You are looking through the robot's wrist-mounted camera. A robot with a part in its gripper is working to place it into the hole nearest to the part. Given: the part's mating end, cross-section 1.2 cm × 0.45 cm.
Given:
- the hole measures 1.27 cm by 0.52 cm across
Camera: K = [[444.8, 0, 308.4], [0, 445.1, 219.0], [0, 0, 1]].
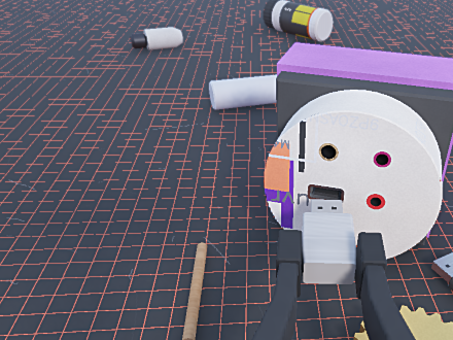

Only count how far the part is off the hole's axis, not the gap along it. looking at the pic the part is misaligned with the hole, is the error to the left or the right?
to the right

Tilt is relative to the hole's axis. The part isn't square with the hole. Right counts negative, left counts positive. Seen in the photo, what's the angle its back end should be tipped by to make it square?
12°
